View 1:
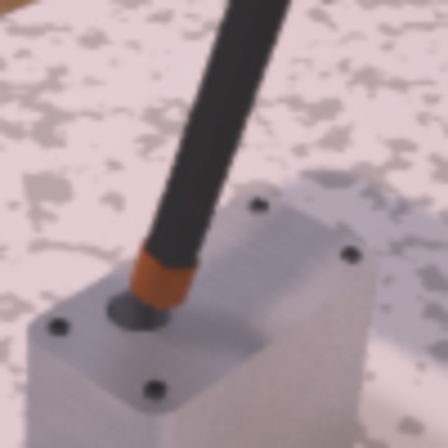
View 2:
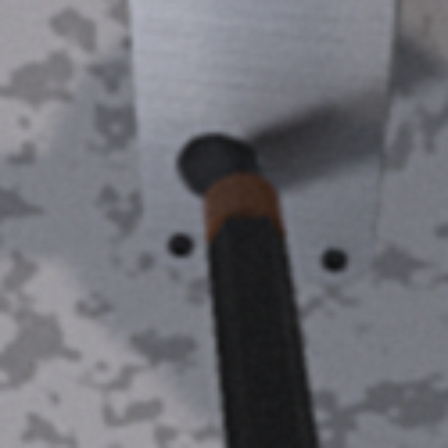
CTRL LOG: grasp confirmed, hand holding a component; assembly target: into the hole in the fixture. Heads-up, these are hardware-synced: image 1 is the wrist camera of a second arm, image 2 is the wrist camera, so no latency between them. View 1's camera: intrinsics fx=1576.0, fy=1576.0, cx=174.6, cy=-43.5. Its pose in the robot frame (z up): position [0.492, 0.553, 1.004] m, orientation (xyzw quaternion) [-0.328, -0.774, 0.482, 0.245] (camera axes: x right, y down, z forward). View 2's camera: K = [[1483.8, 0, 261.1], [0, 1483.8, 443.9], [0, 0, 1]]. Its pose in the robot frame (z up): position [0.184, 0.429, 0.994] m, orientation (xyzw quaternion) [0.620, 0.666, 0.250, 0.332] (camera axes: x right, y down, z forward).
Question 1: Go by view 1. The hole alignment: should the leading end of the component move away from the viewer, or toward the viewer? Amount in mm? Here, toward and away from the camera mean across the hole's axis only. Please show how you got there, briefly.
View 1: leading end at (157, 290), hole at (139, 309)
View 2: leading end at (241, 202), hole at (219, 169)
Let g be the gap along the axis, d the offset away from view 1's camera, and s the offset to the right in view 1
s ≈ 3.0 mm
In view 1 it looks 3.6 mm out along the axis: 0.8 g + 0.6 d = 3.6
In view 2 it looks 3.7 mm out along the axis: 0.63 g - 0.48 d - 0.61 s = 3.7
Solving: g = 6.6 mm, d = -2.8 mm
Answer: 2.8 mm away

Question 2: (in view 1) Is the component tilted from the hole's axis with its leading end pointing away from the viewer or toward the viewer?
away

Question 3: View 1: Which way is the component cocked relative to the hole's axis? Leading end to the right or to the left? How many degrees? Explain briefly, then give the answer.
Leading end at (157, 290)
50 mm back along its center line: (237, 63)
If it were straight, that would be at (175, 39)
The difference has a component of 63.1 px to the right
At about 6.14 px/mm, that's 63.1 / 6.14 = 10.3 mm
Its rear end leans asin(10.3 / 50) = 12° that way, so its leading end points to the left
Answer: 12° left
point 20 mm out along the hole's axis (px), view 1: (145, 216)
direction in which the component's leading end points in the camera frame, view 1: [-0.26, 0.83, 0.48]
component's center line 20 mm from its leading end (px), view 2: (253, 294)
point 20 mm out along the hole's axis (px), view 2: (197, 263)
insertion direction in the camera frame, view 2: [0.13, -0.74, 0.66]
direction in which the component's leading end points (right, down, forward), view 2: [-0.08, -0.70, 0.70]
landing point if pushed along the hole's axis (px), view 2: (247, 173)
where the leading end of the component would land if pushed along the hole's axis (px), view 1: (155, 320)

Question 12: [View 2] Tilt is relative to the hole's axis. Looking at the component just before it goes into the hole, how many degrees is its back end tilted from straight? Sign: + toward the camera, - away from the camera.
+6°

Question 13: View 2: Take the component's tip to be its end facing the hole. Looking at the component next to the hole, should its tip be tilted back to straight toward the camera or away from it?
Its tip should be tilted back toward the camera.
